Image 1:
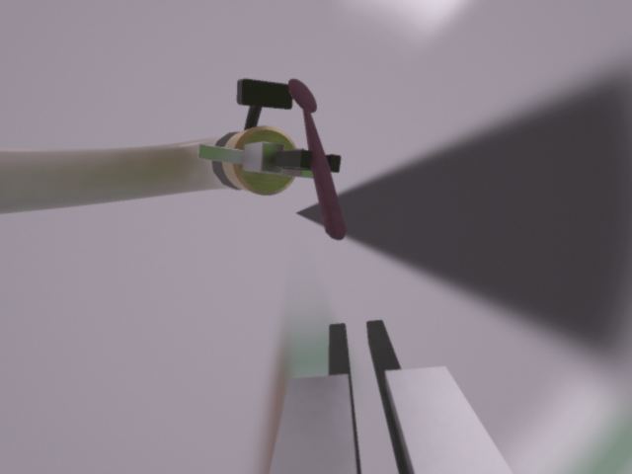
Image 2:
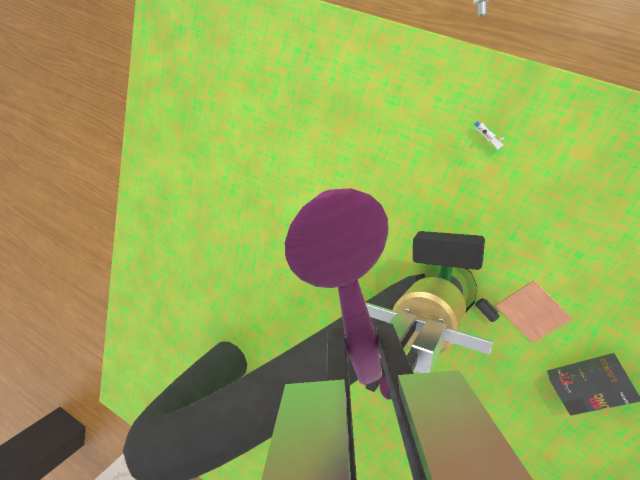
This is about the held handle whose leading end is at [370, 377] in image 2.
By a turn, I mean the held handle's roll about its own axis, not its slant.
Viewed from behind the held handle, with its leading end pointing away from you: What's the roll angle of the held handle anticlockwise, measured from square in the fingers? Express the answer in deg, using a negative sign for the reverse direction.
16

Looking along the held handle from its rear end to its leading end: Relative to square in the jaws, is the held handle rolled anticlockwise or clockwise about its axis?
Anticlockwise

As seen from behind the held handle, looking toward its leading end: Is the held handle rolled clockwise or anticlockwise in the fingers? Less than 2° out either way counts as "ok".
Anticlockwise

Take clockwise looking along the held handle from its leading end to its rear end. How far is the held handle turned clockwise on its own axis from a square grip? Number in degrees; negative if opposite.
16
